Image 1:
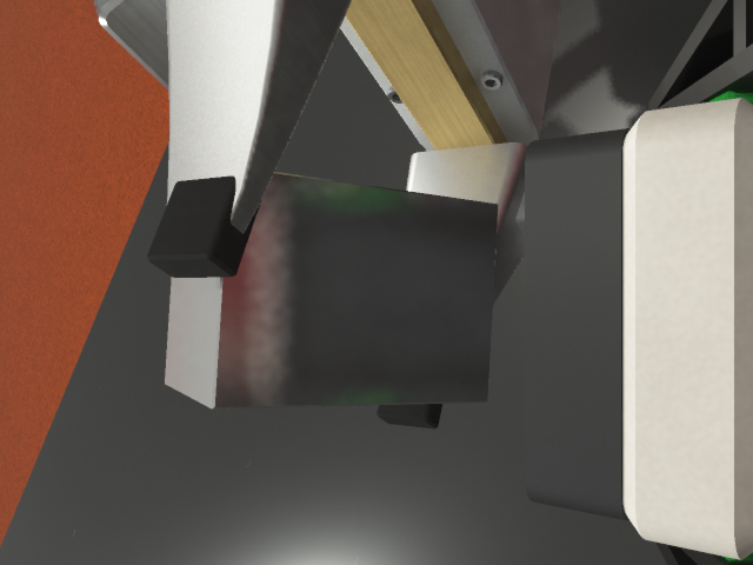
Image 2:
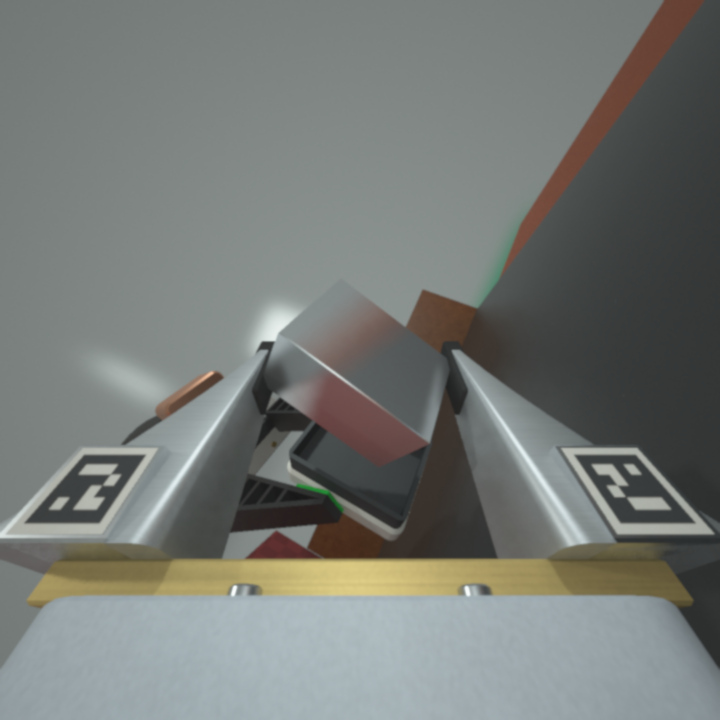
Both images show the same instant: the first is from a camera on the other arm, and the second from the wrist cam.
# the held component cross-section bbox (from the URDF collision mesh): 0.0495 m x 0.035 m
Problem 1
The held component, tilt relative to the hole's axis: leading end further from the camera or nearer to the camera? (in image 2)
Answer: further
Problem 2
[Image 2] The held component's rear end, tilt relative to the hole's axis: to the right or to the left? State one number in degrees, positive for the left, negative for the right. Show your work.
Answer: Leading end at (343, 390)
20 mm back along its center line: (366, 363)
If it were straight, that would be at (347, 351)
The difference has a component of 21.6 px to the right
At about 3.01 px/mm, that's 21.6 / 3.01 = 7.2 mm
Its rear end leans asin(7.2 / 20) = 21° that way, so its leading end points to the left
=> -21
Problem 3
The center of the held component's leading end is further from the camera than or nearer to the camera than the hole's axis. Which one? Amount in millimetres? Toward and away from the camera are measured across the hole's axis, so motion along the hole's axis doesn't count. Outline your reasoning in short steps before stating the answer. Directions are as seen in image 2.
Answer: Image 2: leading end at (343, 390), hole at (363, 446)
Image 1: leading end at (371, 295), hole at (614, 313)
Let g be the gap along the axis, d the offset away from image 2's camera, and s the offset to the right in image 2
s ≈ -12.4 mm
In image 2 it looks 18.0 mm out along the axis: 0.5 g + 0.86 d + 0.08 s = 18.0
In image 1 it looks 36.9 mm out along the axis: 0.94 g + 0.1 d - 0.32 s = 36.9
Solving: g = 34.8 mm, d = 1.8 mm
=> further, 1.8 mm
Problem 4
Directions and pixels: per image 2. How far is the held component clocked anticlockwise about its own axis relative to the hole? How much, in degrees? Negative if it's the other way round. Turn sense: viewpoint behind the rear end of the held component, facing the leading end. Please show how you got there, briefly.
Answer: Across its leading end, its midline runs from (290, 352) to (394, 427)
Matched to the hole, that would run from (292, 350) to (393, 430)
So it's rolled about 3° anticlockwise
=> 3
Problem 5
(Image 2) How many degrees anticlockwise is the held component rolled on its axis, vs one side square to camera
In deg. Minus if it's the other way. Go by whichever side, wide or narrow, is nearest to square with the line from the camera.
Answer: 7
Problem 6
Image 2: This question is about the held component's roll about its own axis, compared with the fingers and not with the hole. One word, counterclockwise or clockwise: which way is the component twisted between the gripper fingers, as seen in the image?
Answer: clockwise
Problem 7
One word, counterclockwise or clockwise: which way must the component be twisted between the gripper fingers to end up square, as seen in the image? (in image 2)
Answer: counterclockwise
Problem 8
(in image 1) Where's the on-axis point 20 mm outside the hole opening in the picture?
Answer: (491, 310)
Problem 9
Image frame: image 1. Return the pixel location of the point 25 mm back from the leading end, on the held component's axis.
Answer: (307, 292)
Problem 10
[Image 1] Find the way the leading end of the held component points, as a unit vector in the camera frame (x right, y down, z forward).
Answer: [0.49, 0.01, -0.87]
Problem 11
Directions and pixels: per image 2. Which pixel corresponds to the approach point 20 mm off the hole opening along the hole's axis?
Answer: (369, 421)
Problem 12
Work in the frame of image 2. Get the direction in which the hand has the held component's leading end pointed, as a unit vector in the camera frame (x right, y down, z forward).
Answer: [-0.44, 0.52, 0.73]
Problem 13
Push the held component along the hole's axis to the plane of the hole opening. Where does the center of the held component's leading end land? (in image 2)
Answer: (338, 438)
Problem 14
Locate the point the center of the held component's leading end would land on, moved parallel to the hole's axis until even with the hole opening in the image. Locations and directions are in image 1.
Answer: (580, 298)
